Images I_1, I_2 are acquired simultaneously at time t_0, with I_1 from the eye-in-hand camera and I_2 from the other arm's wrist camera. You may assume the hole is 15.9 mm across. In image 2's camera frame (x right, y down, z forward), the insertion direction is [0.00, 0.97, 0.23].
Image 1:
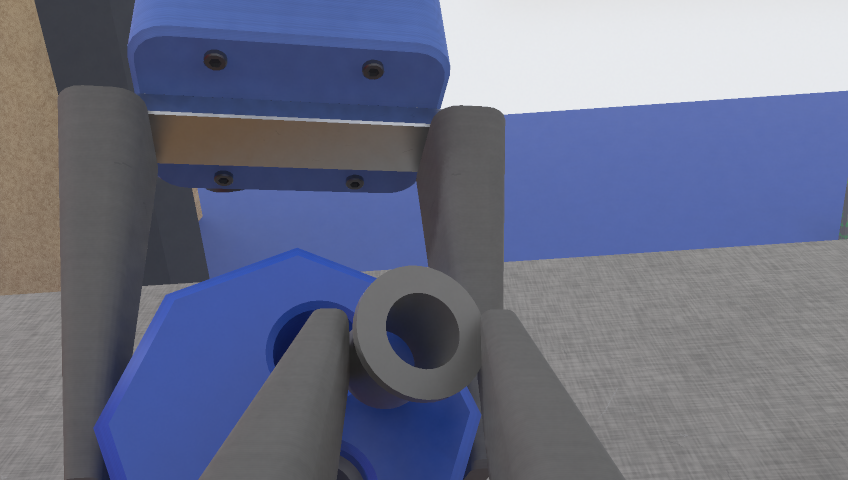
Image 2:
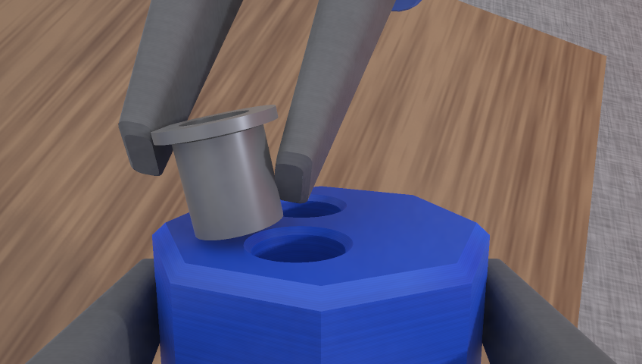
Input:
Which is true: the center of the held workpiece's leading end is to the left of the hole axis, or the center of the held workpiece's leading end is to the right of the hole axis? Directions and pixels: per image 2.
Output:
Left

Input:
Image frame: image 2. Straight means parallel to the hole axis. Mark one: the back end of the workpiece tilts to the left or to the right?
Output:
left

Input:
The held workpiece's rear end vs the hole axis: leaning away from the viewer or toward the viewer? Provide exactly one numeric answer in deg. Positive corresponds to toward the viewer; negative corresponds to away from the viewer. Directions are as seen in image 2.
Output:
-2

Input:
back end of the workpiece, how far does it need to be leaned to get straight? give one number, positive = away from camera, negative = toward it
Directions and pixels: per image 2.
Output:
-2°

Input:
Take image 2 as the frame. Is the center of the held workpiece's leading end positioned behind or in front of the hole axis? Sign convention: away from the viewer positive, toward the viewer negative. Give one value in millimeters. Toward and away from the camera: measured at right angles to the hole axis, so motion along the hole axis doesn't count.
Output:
4

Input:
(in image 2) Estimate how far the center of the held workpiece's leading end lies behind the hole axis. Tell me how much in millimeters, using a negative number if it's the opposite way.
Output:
4

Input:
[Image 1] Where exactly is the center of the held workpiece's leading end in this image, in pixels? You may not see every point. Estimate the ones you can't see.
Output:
(382, 363)

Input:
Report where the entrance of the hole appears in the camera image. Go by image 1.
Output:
(320, 350)

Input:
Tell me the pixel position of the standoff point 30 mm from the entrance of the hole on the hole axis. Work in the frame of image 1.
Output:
(334, 285)

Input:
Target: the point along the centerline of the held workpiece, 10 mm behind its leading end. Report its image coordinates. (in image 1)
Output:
(403, 346)

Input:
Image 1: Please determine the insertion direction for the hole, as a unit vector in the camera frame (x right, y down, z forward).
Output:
[-0.19, 0.43, 0.88]

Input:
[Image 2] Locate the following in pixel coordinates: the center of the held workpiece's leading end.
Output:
(239, 223)

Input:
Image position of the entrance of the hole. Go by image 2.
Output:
(298, 242)

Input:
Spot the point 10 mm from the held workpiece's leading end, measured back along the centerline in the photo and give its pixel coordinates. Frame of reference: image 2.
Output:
(226, 168)

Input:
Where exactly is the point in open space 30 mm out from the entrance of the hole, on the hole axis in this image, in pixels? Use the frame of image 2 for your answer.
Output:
(296, 60)

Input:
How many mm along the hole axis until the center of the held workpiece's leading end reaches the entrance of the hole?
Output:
2 mm

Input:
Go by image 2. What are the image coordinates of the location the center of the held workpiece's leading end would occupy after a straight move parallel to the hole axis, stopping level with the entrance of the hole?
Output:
(240, 236)

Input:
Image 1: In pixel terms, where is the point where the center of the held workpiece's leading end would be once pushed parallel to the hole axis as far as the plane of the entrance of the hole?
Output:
(380, 367)

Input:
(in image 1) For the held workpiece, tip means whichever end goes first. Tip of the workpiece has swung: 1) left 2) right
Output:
1

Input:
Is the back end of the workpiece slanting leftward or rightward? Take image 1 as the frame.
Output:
It slants rightward.

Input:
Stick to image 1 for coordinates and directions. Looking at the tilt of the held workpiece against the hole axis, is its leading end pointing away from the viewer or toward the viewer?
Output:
Toward

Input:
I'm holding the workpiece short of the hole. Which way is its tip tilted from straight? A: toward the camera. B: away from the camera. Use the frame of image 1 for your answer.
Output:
A
